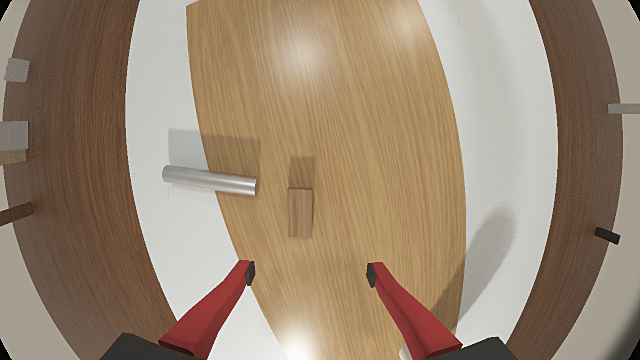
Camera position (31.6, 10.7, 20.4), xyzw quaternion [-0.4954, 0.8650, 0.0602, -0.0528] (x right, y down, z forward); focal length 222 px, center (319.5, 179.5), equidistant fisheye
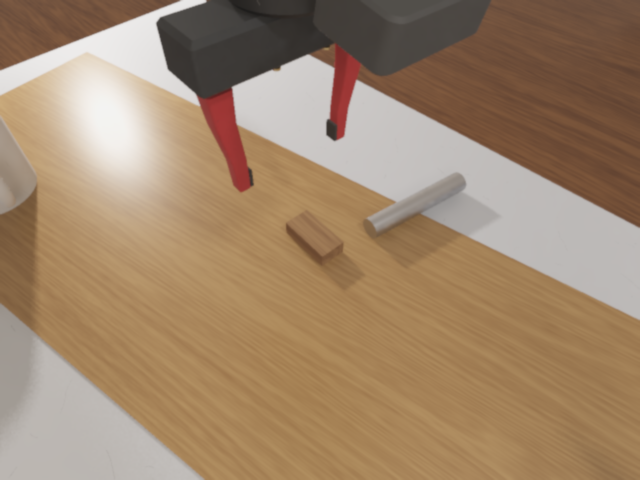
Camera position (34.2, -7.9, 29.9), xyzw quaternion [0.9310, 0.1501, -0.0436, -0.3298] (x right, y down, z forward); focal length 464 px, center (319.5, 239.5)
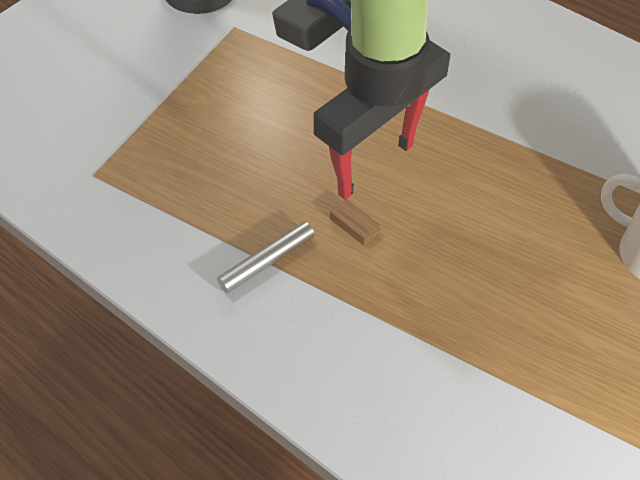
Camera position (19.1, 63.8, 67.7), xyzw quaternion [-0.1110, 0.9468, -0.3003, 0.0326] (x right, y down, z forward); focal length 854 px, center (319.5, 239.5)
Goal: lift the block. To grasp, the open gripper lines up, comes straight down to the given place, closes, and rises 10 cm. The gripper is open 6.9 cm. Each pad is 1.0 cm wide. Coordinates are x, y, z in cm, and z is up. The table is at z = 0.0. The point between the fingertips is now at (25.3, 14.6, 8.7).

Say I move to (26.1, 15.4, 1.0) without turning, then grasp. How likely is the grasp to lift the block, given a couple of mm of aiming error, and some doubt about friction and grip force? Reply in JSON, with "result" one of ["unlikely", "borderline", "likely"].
{"result": "borderline"}

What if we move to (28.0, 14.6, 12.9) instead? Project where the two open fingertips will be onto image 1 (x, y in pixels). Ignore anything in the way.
(197, 267) and (360, 276)

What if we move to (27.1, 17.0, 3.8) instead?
(234, 231) and (317, 235)
